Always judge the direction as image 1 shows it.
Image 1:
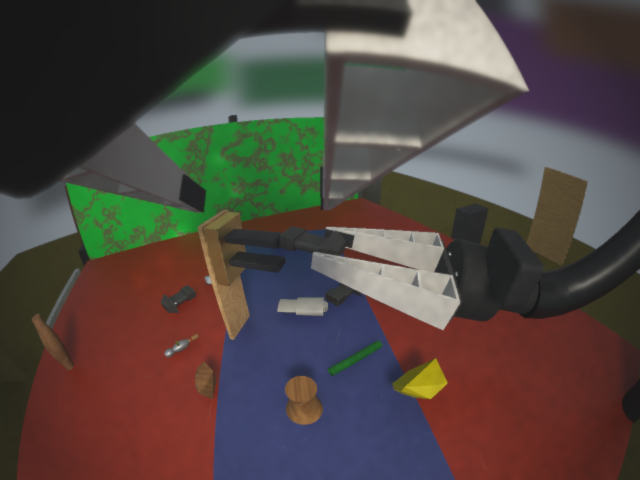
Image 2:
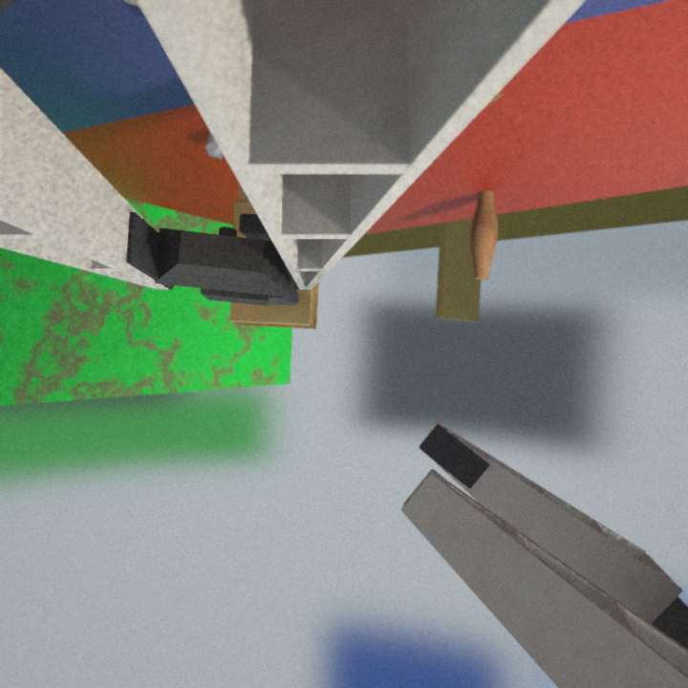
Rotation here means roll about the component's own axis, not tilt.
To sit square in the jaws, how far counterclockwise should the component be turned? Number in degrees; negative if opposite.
4

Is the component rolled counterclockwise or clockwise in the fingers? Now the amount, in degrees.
4° clockwise
